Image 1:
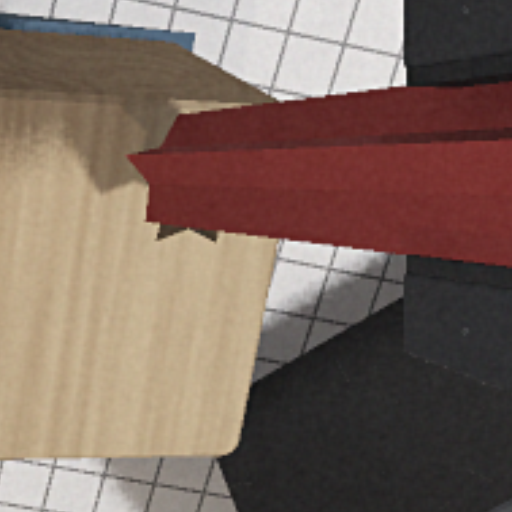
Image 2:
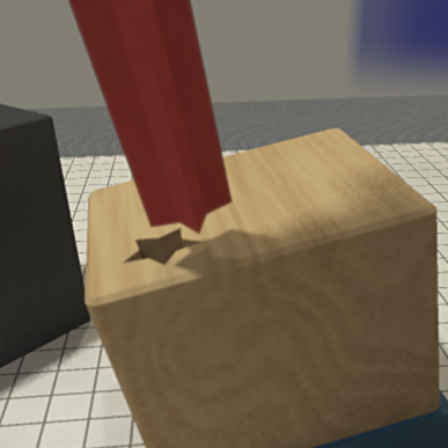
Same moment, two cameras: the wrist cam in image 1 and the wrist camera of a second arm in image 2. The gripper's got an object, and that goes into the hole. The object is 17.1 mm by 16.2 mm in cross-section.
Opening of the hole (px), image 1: [193, 199]
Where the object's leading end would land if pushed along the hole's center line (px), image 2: [200, 251]
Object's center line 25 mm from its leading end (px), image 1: [253, 174]
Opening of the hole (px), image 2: [160, 246]
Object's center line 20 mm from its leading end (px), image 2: [164, 122]
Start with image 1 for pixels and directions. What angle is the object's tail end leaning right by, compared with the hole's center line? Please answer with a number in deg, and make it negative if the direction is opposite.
3.1
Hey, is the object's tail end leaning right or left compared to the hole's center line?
Right
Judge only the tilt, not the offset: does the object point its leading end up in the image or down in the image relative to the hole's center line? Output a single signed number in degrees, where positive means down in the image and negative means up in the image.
17.7
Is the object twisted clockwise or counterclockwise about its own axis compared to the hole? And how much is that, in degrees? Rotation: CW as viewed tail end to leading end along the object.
2.3° counterclockwise
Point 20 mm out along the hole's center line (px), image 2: [133, 159]
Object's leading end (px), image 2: [189, 208]
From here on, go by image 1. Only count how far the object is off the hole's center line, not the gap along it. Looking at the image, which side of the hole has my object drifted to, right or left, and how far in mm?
Left, 7.2 mm
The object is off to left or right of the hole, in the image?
Left
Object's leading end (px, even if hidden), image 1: [175, 173]
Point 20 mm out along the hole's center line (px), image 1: [243, 245]
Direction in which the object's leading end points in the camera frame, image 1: [-0.24, 0.00, 0.97]
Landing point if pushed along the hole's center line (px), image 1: [154, 154]
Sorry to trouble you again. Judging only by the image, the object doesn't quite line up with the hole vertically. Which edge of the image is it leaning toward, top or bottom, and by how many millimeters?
Top, 8.3 mm
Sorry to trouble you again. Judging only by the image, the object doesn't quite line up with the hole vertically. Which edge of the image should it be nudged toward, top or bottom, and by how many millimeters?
Bottom, 8.3 mm
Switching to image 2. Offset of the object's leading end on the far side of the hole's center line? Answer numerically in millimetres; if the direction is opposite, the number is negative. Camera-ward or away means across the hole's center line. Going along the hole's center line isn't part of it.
-7.5
